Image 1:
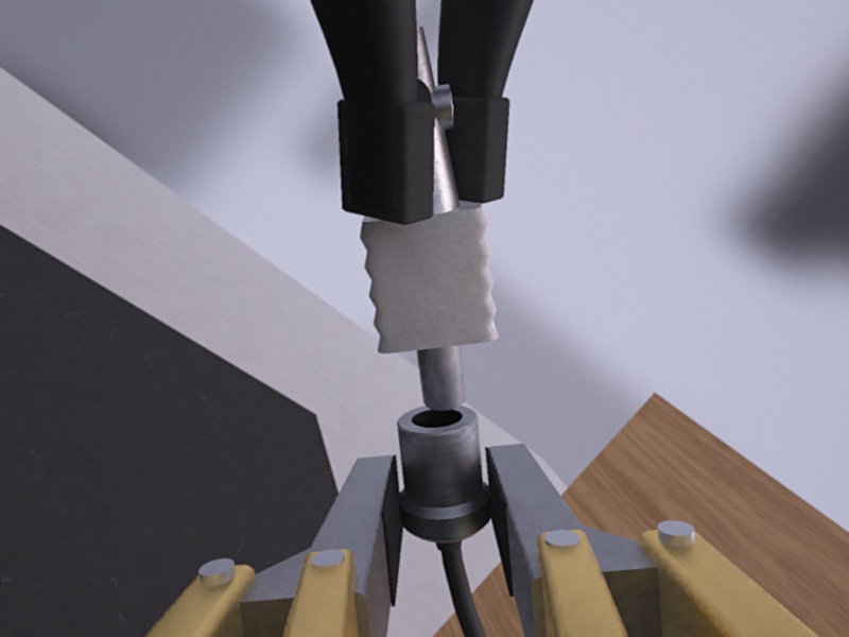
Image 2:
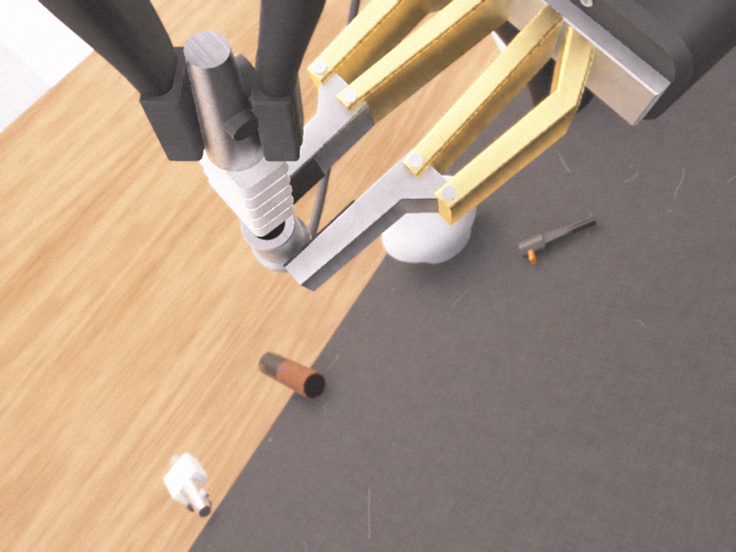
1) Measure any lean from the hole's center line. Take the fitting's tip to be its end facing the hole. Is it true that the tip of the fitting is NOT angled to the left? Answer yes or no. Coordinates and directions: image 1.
yes
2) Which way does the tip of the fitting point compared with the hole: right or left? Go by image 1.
Right
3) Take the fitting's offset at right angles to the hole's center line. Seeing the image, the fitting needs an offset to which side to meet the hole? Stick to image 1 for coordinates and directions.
The left
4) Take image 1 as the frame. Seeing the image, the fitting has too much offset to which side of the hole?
The right
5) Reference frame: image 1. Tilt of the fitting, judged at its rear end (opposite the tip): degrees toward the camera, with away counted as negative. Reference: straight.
8°
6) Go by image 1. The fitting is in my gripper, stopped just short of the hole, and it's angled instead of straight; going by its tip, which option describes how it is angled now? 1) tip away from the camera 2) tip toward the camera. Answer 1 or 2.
1
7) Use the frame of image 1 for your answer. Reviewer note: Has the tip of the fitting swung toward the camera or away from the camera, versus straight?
The tip has swung 8° away from the camera.
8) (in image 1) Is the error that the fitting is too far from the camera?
Yes
